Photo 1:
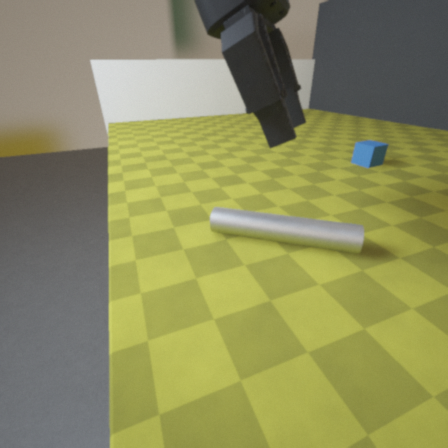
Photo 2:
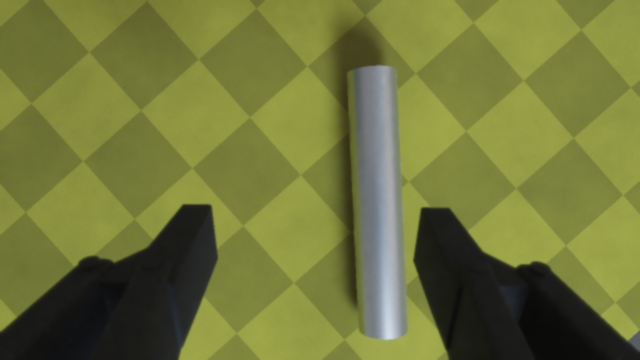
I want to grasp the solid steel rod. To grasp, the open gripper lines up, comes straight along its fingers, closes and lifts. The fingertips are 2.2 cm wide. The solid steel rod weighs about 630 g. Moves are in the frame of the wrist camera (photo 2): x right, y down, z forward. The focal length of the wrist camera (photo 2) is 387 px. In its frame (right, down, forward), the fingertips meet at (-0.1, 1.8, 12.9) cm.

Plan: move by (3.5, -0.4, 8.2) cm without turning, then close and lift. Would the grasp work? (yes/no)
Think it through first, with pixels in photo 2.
Open fingertips: (319, 204) and (442, 206)
Their height above the table: 1.5 cm
Way in: clear.
The fingers overlap it by 1.8 cm from their tips.
Width at the pads: 2.7 cm
Once gripped, the pads press on it about 5° from head-on.
Weight: about 630 g
Center of mass: (377, 201)
The pads can hold that.
Answer: yes

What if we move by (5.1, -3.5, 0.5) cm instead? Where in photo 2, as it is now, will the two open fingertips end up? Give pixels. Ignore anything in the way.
(365, 130) and (559, 133)

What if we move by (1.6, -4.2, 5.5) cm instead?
(279, 128) and (420, 130)

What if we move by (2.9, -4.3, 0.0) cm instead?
(301, 104) and (502, 107)

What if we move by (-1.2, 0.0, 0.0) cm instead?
(179, 233) and (380, 235)

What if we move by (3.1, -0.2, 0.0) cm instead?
(308, 226) and (509, 228)

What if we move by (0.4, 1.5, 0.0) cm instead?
(227, 279) and (428, 281)

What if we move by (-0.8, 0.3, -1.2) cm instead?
(178, 248) and (401, 251)

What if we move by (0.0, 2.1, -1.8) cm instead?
(197, 316) and (432, 319)
